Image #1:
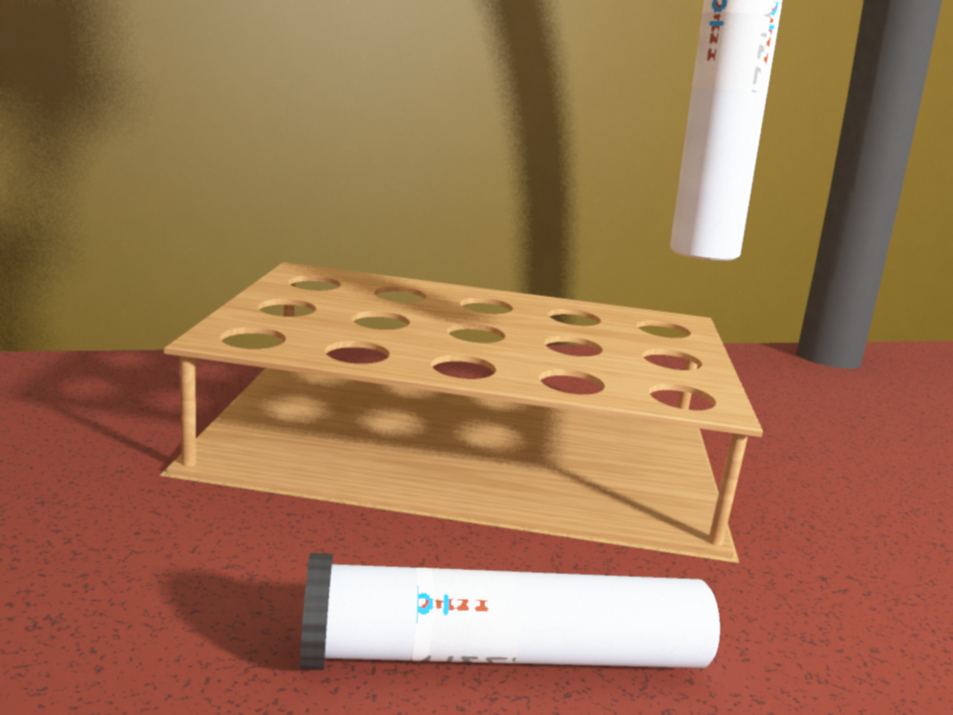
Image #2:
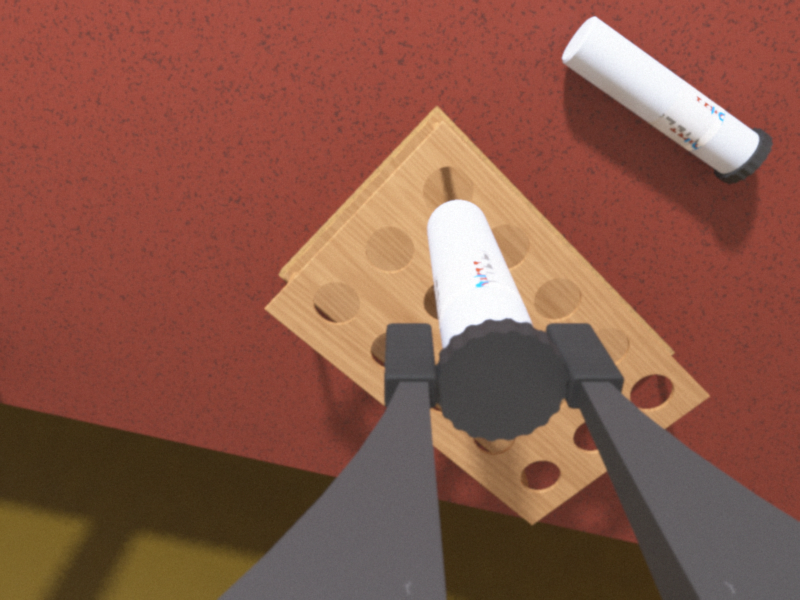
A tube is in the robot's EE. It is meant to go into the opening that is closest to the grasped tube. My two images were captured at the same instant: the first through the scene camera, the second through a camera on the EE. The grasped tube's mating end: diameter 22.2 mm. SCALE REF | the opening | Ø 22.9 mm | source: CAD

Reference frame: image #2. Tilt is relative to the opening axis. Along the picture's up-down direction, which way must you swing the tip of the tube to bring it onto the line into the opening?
Downward
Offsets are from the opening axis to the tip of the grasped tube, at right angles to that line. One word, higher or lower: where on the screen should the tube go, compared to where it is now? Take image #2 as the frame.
higher
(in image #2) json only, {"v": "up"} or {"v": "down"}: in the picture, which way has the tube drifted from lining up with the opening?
{"v": "down"}
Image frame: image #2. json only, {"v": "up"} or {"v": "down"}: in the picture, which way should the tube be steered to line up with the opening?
{"v": "up"}
